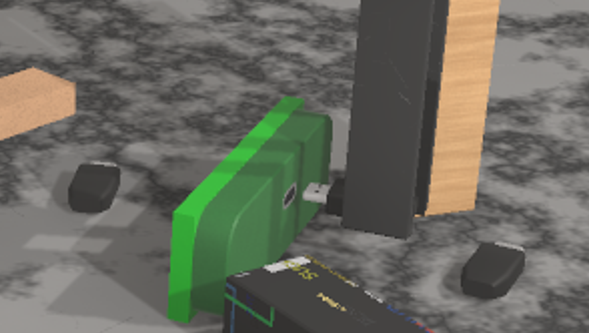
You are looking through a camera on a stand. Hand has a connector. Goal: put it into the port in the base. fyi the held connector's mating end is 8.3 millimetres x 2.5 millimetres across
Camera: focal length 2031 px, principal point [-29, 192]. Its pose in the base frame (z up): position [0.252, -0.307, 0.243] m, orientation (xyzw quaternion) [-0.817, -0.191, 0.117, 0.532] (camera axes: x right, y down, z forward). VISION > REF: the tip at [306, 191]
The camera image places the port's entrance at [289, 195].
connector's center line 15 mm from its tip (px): [360, 200]
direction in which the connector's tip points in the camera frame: [-0.92, -0.17, 0.36]
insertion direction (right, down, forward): [-0.90, -0.19, 0.40]
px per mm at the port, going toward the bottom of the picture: 3.7
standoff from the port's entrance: 3.3 mm
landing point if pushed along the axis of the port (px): [294, 188]
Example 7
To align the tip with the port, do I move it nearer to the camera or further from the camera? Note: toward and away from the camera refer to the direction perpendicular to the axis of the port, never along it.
nearer
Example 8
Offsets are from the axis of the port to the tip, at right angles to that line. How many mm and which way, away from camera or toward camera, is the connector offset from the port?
4.0 mm away from the camera.
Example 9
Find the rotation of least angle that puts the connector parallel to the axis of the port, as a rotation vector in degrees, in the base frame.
[0, 0, -3]
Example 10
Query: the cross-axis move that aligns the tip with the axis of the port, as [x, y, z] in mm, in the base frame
[0.0, -4.5, -0.3]
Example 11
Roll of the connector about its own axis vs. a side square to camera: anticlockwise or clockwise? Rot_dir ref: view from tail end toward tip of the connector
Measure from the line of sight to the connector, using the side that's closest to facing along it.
anticlockwise
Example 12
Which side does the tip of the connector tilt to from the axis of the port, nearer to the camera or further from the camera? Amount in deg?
2.4° nearer
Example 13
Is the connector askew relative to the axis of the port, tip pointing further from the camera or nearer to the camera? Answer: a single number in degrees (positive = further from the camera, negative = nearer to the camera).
-2.4
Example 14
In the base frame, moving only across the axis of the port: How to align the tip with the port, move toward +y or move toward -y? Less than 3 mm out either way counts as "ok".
-y
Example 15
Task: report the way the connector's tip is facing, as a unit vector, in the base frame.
[-1.00, -0.05, 0.00]
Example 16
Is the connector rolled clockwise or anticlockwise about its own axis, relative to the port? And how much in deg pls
Can't tell exactly from this view: probably between 8.0° clockwise and 23.0° anticlockwise. A closer look or another angle would help.
